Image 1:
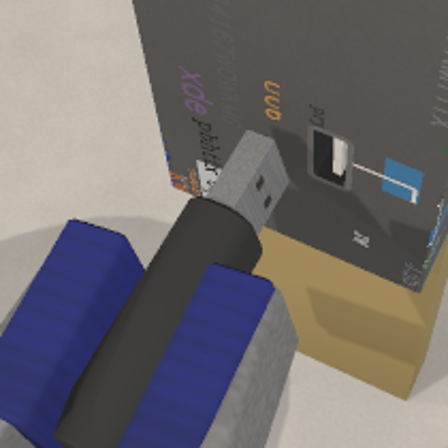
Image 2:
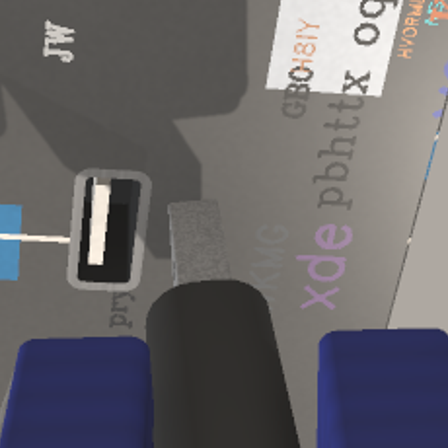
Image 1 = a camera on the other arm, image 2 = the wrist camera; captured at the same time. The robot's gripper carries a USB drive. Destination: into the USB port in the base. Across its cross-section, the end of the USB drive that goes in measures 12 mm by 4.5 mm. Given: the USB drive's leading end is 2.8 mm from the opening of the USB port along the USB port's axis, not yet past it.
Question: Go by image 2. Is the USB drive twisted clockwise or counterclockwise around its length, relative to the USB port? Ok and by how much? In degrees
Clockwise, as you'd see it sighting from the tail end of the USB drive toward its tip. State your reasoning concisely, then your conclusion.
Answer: Across its tip, its midline runs from x=171, y=255 to x=219, y=250
Matched to the USB port, that would run from x=171, y=252 to x=219, y=253
So it's rolled about 9° counterclockwise
Final answer: Counterclockwise, 9°
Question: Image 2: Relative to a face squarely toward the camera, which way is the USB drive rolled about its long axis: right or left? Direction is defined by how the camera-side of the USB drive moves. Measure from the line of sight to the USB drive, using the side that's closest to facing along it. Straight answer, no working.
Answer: Right
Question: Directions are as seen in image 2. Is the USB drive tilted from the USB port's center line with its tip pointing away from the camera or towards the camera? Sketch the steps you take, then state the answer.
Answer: If it were straight, the USB drive would be seen about 42° from end-on
It's seen about 38° from end-on
Its tail end leans 42 - 38 = 4° towards the camera, so its tip points away from the camera
Final answer: Away
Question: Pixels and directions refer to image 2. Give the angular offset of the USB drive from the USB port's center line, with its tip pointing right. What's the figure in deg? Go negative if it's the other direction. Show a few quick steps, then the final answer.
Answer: Tip at x=195, y=252
20 mm back along its center line: x=219, y=419
If it were straight, that would be at x=208, y=432
The difference has a component of 10.8 px right
At about 13.12 px/mm, that's 10.8 / 13.12 = 0.8 mm
Its tail end leans asin(0.8 / 20) = 2° that way, so its tip points left
Final answer: -2
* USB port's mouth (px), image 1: x=329, y=159
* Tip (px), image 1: x=269, y=155
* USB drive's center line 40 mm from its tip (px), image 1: x=121, y=403
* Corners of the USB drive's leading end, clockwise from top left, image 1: x=247, y=127, x=274, y=137, x=290, y=181, x=264, y=170
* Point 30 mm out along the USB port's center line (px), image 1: x=231, y=339
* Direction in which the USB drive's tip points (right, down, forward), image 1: [0.46, -0.80, 0.38]
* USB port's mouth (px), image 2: x=108, y=231
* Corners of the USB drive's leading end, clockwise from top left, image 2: x=168, y=201, x=217, y=196, x=221, y=301, x=174, y=306
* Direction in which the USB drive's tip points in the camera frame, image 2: [-0.11, -0.39, 0.91]
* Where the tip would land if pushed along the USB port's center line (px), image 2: x=194, y=232
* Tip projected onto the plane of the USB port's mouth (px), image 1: x=278, y=139
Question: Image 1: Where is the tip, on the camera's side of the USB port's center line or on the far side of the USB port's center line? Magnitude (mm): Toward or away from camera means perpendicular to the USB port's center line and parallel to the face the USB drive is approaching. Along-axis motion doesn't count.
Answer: Far side, 2.5 mm
